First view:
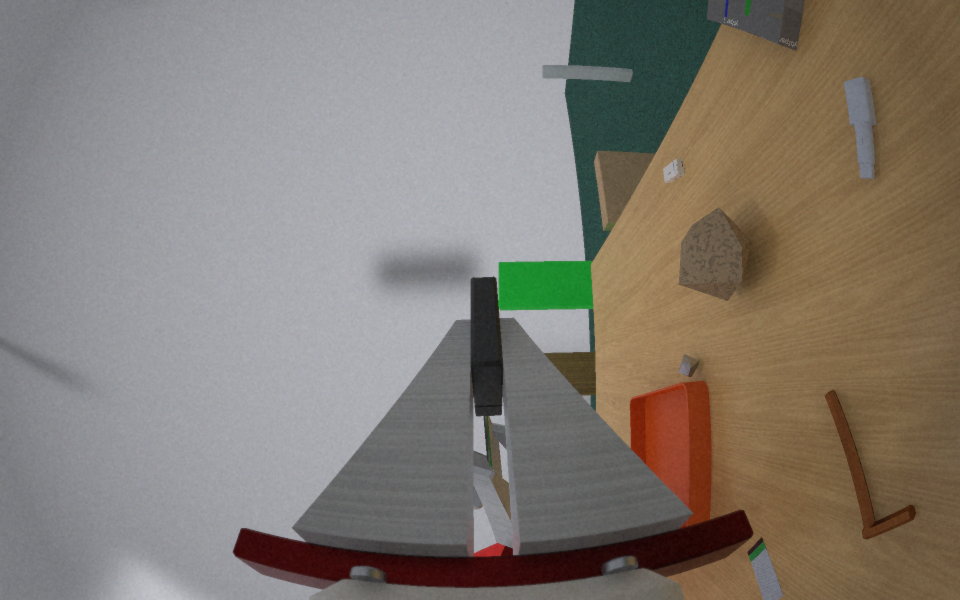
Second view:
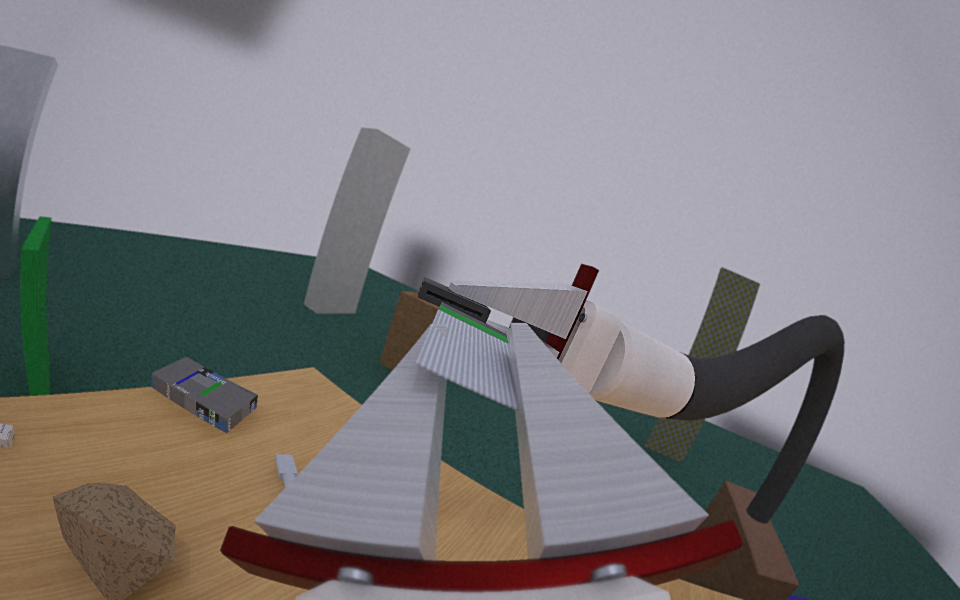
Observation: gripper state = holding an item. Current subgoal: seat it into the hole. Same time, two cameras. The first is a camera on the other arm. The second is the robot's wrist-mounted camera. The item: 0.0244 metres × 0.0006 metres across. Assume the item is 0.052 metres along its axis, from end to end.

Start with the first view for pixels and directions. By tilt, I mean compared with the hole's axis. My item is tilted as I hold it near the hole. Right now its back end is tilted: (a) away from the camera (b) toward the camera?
a

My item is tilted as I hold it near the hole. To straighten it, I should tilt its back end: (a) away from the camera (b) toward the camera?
b

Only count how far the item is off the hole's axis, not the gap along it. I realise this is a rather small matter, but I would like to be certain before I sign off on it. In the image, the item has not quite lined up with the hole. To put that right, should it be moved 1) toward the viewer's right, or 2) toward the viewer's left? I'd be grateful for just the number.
1

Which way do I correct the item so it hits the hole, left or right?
right

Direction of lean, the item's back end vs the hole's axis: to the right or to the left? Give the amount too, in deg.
Right, 7°

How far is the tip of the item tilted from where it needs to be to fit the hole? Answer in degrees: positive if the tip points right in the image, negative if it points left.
-7°

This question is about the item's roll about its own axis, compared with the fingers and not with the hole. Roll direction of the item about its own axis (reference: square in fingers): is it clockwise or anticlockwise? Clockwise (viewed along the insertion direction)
Clockwise

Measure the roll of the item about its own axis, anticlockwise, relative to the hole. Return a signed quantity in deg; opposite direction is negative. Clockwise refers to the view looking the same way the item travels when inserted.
-2

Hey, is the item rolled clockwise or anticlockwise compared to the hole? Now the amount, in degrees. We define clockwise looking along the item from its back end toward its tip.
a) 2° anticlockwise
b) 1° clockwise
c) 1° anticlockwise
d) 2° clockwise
d

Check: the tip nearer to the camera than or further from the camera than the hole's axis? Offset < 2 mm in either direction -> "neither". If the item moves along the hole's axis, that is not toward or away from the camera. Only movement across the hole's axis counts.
Nearer

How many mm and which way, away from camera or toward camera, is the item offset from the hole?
4 mm toward the camera.
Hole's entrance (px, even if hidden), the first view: (487, 370)
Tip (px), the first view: (485, 428)
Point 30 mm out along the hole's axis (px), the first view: (488, 417)
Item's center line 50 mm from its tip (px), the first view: (500, 463)
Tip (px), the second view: (473, 318)
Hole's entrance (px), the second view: (454, 304)
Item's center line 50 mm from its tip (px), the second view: (471, 384)
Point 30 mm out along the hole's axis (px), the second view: (461, 317)
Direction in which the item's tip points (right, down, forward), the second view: [-0.01, -0.22, 0.98]
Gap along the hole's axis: 31 mm
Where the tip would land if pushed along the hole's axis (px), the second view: (464, 304)
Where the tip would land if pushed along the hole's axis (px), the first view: (482, 381)
